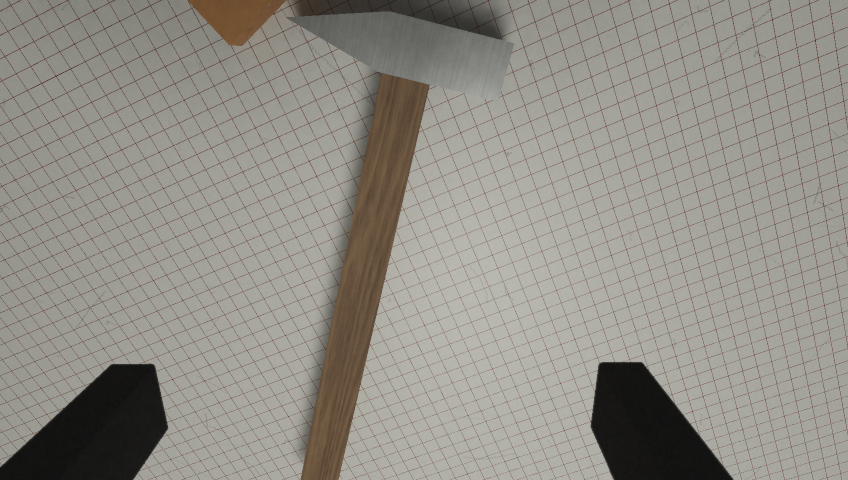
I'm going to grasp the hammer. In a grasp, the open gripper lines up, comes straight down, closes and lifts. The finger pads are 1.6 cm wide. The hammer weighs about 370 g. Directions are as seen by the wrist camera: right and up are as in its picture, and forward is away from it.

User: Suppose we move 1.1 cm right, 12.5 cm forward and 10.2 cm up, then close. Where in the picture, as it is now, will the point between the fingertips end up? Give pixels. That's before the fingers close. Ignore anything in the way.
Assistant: (426, 83)

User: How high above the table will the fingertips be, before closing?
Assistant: 0.7 cm

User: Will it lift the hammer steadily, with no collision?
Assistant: Yes.

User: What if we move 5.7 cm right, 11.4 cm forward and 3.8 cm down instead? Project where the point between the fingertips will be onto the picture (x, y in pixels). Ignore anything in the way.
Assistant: (535, 404)

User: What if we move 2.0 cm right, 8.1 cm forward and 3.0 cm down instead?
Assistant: (453, 412)

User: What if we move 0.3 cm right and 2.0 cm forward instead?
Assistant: (396, 372)

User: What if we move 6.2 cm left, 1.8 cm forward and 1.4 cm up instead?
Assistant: (128, 317)

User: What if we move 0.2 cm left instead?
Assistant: (366, 397)
